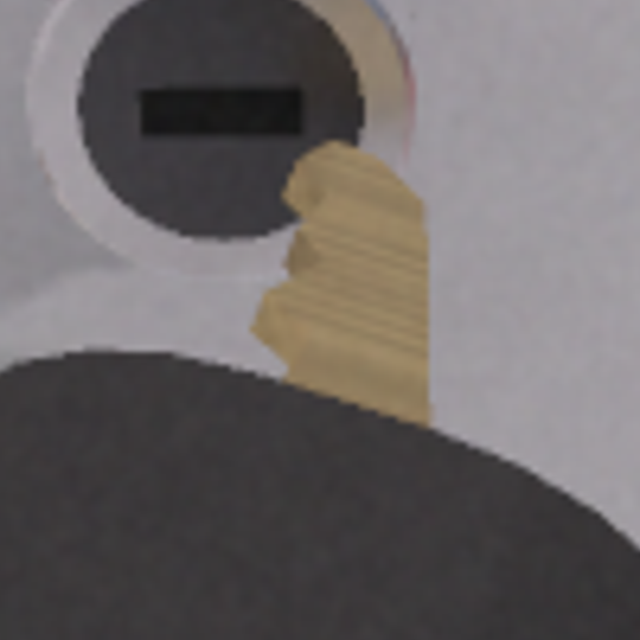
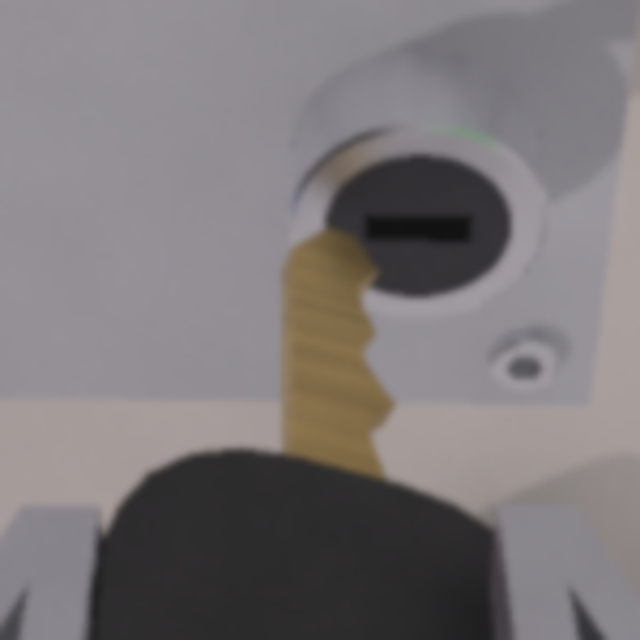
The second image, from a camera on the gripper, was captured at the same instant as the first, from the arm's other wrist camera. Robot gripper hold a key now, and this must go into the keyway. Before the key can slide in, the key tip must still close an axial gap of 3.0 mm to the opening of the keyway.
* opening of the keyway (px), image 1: (221, 112)
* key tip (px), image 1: (346, 165)
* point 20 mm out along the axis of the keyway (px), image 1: (197, 321)
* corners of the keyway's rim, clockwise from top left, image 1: (138, 87), (302, 86), (303, 136), (140, 137)
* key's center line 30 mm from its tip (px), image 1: (329, 561)
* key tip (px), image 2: (335, 242)
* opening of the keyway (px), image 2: (418, 228)
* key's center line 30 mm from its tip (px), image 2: (342, 592)
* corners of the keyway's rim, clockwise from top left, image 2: (364, 213), (472, 215), (470, 242), (363, 240)
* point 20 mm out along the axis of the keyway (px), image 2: (426, 446)
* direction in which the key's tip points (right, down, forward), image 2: [0.00, -0.62, 0.78]
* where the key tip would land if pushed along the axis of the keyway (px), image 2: (335, 212)
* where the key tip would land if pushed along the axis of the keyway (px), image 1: (346, 138)
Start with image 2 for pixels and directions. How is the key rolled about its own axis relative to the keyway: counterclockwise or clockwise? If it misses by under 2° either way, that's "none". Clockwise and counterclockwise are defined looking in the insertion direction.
clockwise
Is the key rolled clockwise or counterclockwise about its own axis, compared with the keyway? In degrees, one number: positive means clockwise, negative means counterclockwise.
+21
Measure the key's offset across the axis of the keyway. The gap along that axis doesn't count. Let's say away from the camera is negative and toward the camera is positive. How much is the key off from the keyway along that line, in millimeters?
+1.5 mm
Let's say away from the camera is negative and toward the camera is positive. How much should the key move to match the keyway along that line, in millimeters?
-1.5 mm
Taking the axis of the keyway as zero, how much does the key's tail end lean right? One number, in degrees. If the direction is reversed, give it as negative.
+1
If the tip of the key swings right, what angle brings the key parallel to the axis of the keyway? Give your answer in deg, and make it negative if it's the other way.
+1
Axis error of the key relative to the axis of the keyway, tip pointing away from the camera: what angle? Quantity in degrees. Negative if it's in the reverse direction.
+2
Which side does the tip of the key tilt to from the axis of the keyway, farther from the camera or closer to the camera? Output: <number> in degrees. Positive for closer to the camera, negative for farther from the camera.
-2
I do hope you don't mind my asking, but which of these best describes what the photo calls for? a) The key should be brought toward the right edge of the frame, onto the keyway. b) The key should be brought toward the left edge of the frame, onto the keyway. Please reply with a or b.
a
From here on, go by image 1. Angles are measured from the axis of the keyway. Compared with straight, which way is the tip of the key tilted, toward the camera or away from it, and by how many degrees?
Toward the camera, 2°
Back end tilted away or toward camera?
away
